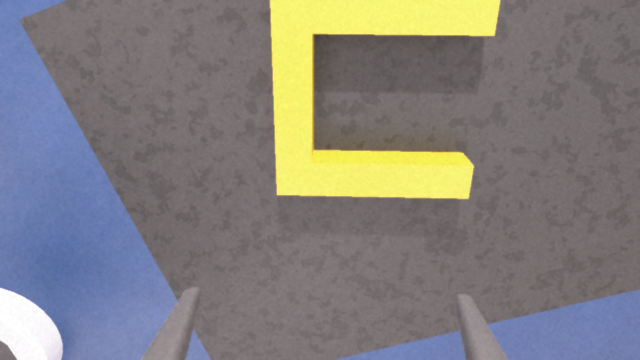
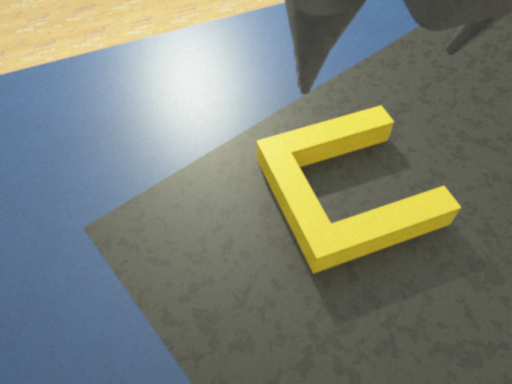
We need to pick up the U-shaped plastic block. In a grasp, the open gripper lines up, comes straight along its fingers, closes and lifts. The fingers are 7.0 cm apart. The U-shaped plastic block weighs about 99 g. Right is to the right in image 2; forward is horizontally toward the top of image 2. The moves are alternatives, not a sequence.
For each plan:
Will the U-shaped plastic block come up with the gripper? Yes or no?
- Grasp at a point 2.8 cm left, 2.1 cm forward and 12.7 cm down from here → Yes
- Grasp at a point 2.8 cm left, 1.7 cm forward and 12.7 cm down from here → Yes
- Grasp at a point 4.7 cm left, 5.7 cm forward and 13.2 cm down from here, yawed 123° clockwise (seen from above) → No
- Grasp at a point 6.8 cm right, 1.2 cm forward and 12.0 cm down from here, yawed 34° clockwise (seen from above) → No
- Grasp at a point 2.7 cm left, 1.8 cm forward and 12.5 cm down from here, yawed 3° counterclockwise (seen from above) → Yes
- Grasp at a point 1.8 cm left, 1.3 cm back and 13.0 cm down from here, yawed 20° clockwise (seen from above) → No
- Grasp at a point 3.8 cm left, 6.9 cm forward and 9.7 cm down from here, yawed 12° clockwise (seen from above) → No
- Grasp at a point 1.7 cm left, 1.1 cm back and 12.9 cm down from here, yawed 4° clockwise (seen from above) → No
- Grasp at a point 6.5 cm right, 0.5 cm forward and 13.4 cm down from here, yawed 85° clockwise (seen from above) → Yes
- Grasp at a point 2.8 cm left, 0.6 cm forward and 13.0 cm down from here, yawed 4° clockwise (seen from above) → Yes
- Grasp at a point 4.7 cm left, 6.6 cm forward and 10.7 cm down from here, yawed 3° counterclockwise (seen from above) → No
